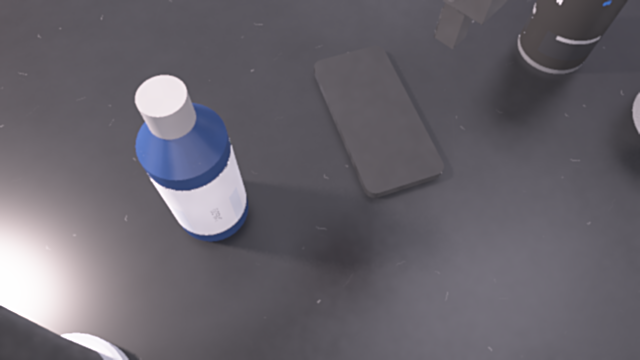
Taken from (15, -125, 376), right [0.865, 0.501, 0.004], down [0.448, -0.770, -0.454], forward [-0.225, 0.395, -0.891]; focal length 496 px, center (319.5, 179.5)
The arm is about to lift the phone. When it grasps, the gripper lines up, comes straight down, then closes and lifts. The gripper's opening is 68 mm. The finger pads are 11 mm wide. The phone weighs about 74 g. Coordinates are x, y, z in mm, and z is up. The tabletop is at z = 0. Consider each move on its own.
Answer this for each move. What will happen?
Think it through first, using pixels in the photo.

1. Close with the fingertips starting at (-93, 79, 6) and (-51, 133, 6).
Open fingertips: (328, 137) and (397, 112)
Their height above the table: 6 mm
Way in: a finger hits the phone at (396, 106).
Answer: A finger hits the phone on the way in.

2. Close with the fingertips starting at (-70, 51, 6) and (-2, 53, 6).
Open fingertips: (335, 173) and (409, 208)
Their height above the table: 6 mm
Way in: clear.
The fingers overlap it by 3 mm from their tips.
They meet a corner or a slope.
That's too steep for friction to hold.
Answer: It slips out as the fingers close.
